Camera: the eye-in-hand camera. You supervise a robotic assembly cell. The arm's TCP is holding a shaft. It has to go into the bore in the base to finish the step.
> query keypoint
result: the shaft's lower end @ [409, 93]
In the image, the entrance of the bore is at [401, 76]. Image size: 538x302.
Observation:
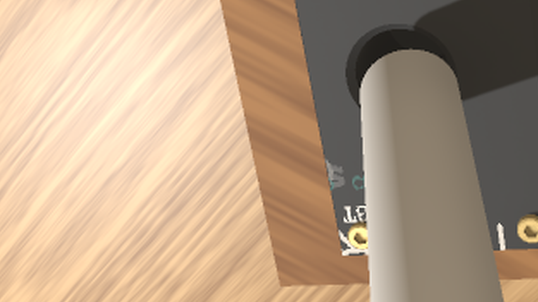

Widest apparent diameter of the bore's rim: 97 px
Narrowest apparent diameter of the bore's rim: 87 px
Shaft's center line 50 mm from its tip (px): [429, 246]
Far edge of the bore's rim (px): [384, 116]
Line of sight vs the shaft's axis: 30°
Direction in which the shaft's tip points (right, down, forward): [-0.02, -0.45, 0.89]
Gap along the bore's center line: 8.6 mm
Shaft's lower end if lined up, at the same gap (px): [393, 93]
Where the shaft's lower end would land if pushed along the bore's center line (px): [415, 76]

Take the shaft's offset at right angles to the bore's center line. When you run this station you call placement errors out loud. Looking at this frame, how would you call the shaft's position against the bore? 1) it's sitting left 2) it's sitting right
2

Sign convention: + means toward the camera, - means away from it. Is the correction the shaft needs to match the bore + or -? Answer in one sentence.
The correction is -.

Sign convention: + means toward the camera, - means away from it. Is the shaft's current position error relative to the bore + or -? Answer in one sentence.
The error is +.

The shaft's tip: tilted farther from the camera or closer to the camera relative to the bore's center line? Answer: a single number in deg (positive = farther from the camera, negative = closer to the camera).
-1

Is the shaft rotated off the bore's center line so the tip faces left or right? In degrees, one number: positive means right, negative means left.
-14

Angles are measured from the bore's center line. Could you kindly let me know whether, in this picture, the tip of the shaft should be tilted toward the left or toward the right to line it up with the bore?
The tip should be tilted toward the right.
